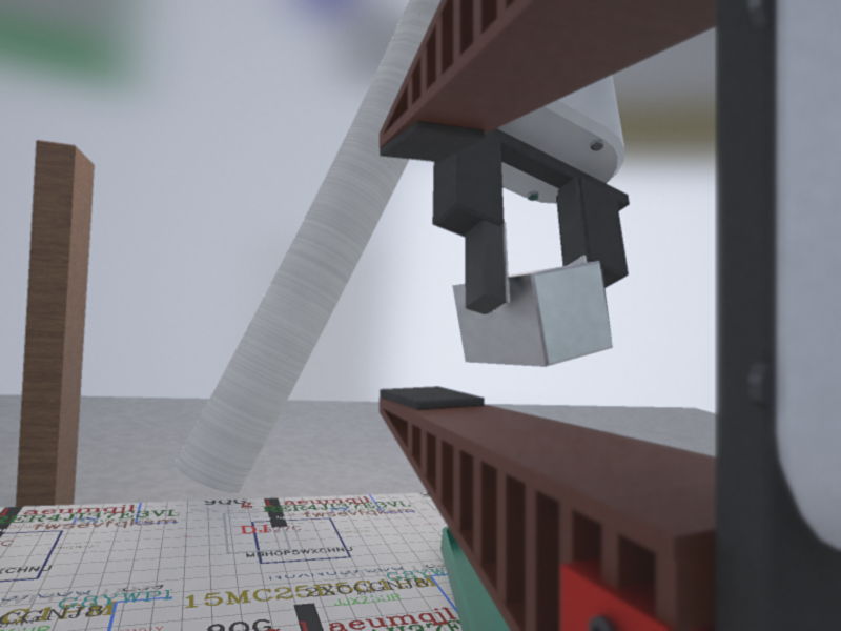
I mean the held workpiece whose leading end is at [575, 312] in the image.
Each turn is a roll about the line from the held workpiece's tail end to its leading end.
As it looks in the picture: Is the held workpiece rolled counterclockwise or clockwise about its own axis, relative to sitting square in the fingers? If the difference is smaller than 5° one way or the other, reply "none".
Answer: counterclockwise
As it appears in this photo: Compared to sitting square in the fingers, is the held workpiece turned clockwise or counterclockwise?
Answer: counterclockwise
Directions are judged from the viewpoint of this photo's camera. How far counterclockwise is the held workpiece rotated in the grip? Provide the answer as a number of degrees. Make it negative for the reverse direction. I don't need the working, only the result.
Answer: +25
